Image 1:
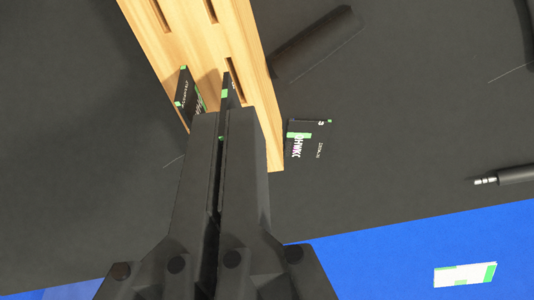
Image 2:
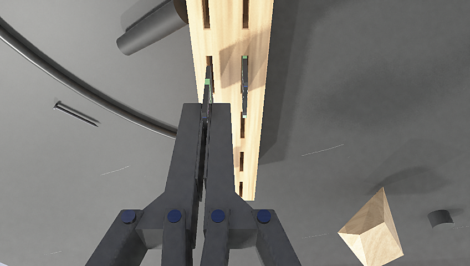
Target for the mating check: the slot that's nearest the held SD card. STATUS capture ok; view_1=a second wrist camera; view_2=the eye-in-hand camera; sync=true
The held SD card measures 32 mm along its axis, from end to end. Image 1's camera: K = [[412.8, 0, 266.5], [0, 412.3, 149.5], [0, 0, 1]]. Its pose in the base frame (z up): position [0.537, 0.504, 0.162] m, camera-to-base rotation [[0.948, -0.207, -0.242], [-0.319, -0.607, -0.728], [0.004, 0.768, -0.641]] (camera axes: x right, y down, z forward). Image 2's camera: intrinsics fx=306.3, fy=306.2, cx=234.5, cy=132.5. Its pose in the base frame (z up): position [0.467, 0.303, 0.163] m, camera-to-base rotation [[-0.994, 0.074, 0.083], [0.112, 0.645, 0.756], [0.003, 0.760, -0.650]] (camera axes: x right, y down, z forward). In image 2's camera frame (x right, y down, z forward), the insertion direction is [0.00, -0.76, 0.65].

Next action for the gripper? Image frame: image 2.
It's lined up and straight, so slide it straight in.
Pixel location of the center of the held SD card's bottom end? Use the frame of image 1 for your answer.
(235, 94)
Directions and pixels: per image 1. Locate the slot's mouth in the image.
(235, 82)
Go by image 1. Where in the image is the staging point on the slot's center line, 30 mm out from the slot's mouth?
(232, 138)
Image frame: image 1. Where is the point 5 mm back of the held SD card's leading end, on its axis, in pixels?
(234, 103)
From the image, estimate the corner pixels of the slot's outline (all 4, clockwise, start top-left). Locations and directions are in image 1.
(223, 58), (230, 57), (246, 103), (240, 104)
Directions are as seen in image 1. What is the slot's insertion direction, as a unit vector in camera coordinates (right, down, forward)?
[0.00, -0.77, 0.64]
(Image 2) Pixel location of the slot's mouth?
(210, 76)
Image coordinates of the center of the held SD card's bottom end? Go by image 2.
(210, 84)
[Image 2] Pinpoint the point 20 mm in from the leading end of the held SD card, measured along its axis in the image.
(207, 112)
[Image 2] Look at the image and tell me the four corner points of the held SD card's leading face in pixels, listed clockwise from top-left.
(206, 65), (210, 65), (213, 101), (209, 101)
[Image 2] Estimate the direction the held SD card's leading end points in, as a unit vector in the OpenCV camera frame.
[0.00, -0.76, 0.65]
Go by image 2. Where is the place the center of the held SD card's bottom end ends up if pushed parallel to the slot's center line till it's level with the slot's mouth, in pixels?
(210, 75)
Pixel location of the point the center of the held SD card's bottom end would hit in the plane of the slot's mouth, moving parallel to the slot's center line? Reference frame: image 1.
(235, 82)
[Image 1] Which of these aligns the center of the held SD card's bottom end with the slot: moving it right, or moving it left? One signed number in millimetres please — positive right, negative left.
0.0
